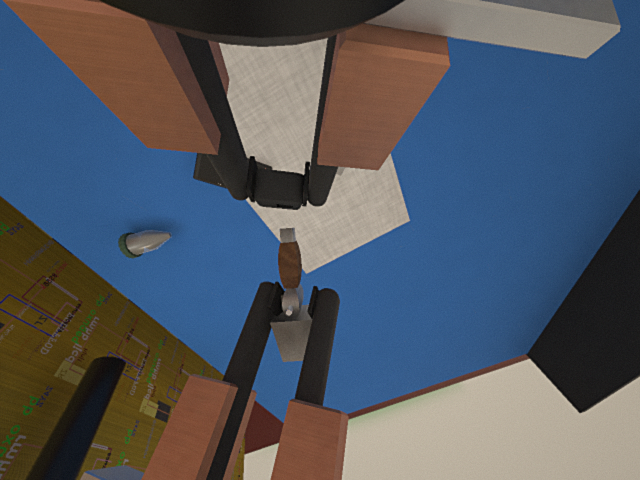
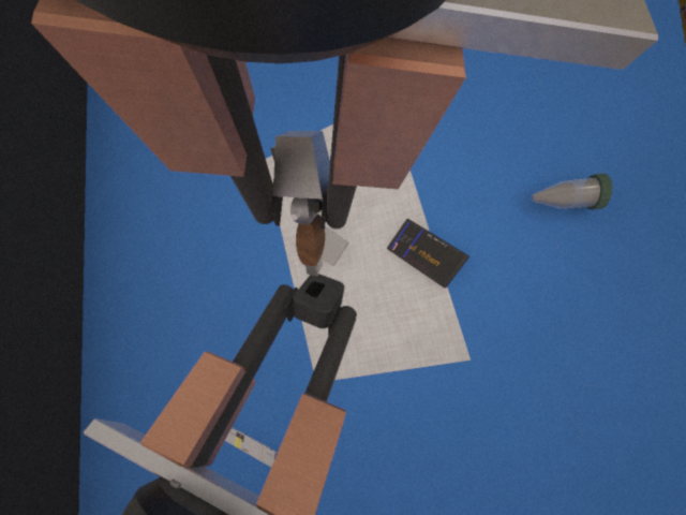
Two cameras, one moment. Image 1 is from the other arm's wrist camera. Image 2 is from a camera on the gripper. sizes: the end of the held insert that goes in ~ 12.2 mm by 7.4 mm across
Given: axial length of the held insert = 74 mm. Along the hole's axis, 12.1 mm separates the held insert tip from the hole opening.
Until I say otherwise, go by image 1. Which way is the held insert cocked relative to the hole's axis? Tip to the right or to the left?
left

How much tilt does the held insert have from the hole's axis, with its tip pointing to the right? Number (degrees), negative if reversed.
-9

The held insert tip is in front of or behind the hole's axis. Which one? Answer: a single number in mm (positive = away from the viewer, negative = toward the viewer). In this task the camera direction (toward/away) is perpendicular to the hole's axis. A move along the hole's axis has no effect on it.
+3.1

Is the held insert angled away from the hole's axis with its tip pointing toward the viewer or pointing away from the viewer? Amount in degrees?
toward, 1 deg

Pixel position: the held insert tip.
(287, 228)

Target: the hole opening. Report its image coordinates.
(284, 206)

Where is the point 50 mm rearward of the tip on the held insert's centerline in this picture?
(295, 312)

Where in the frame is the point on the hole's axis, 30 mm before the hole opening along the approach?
(280, 259)

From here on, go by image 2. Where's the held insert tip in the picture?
(314, 269)

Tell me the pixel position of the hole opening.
(314, 288)

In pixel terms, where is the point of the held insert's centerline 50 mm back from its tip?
(306, 188)

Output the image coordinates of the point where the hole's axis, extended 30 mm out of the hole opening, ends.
(318, 250)

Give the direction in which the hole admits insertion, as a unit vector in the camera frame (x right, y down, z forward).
[-0.12, 0.78, 0.61]

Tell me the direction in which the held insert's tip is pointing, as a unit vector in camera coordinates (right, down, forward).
[0.02, 0.83, 0.55]

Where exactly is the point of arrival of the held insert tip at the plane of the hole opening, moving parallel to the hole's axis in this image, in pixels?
(313, 284)

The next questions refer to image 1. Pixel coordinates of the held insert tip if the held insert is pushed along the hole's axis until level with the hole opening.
(289, 207)
